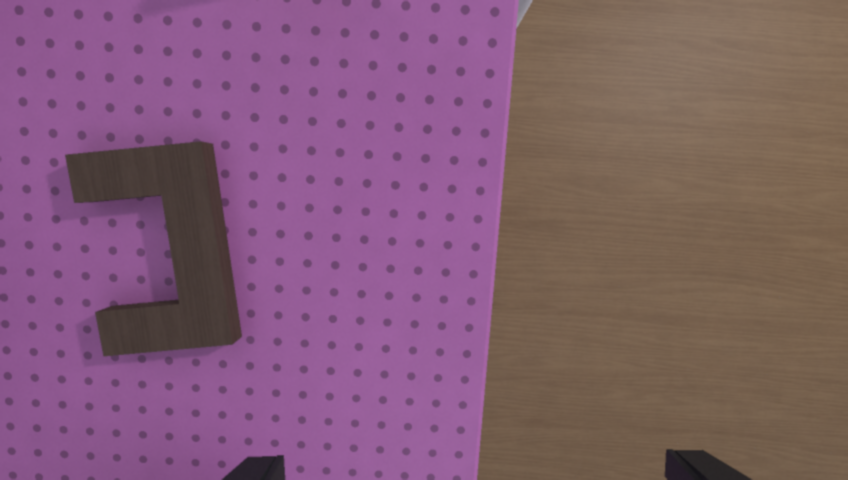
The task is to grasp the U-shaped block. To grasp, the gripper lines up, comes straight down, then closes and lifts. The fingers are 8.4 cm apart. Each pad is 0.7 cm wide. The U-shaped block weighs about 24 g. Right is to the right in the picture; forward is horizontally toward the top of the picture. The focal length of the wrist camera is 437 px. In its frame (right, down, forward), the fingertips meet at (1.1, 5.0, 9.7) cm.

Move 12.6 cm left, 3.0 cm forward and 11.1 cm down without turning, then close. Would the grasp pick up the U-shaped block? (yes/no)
yes
